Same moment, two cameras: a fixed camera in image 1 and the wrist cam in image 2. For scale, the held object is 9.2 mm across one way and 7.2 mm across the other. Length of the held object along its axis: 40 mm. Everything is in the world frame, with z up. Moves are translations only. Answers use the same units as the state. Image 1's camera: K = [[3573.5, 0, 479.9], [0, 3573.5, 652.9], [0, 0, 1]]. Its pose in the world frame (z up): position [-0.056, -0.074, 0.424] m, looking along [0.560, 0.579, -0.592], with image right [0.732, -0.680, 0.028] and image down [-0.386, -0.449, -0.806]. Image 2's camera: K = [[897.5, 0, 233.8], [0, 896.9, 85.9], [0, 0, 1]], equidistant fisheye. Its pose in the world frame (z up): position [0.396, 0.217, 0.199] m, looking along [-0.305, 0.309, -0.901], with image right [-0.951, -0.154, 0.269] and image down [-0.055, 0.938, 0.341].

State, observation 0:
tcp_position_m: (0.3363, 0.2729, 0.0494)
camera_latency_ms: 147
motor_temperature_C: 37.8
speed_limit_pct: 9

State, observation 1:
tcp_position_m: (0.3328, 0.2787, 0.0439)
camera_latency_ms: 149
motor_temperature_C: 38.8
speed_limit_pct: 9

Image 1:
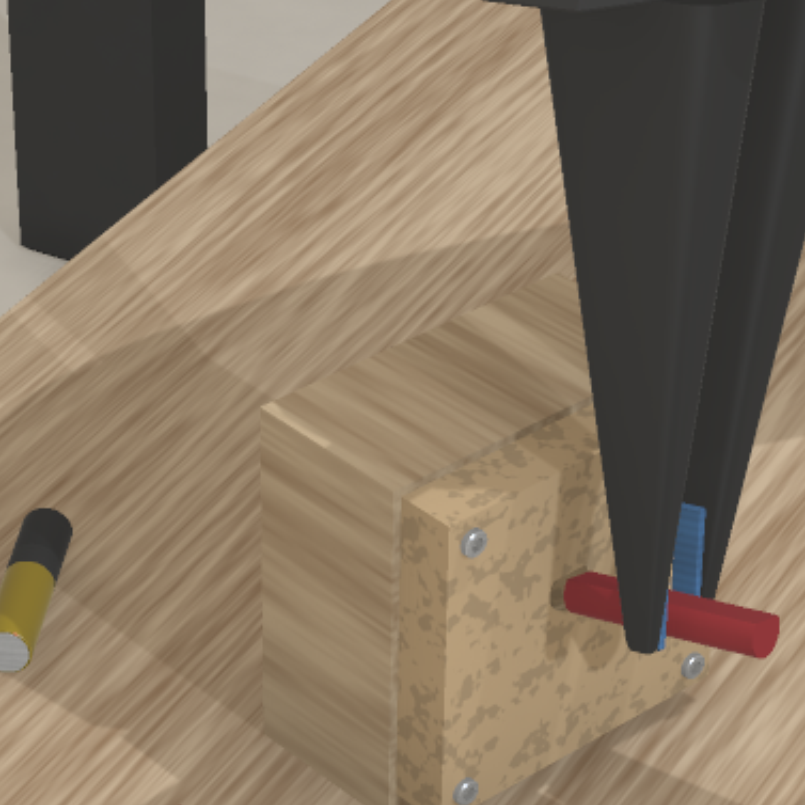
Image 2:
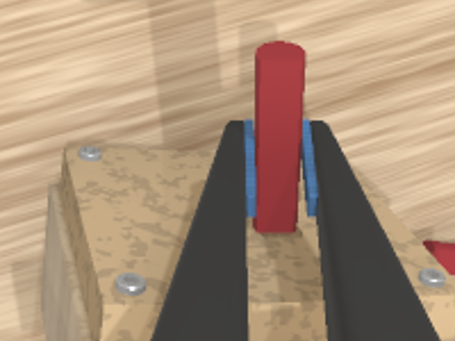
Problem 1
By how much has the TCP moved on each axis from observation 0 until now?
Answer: (-0.0035, 0.0058, -0.0055)
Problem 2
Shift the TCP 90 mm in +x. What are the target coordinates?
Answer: (0.4228, 0.2787, 0.0439)
